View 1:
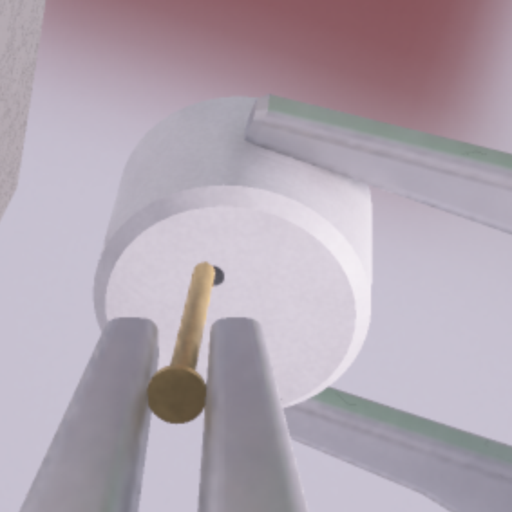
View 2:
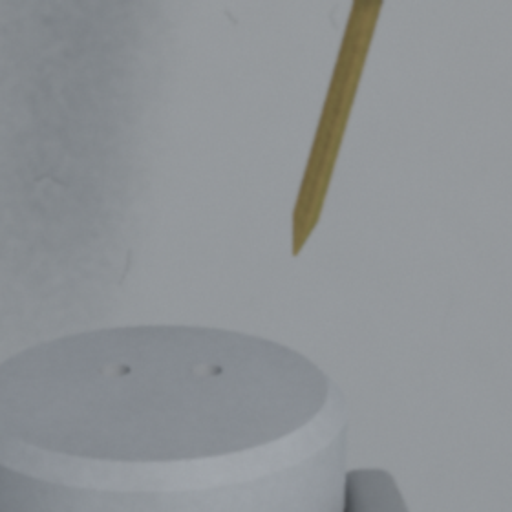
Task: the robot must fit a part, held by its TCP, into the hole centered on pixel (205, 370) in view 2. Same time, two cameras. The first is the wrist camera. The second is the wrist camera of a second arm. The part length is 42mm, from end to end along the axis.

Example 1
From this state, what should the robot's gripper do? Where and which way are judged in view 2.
Tilt the part's rear end 15 deg left and 4 deg towards the camera, pivoting on its tip. Shift the part 9 mm left and 3 mm towards the camera. Then guide it straight in.
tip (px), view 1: [206, 262]
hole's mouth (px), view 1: [212, 276]
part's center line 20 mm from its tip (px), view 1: [193, 318]
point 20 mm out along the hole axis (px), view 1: [197, 367]
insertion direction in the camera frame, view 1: [0.05, -0.59, 0.80]
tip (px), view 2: [294, 255]
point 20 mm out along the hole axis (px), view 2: [203, 168]
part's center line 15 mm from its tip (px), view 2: [338, 102]
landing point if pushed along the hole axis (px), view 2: [292, 359]
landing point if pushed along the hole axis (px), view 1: [213, 216]
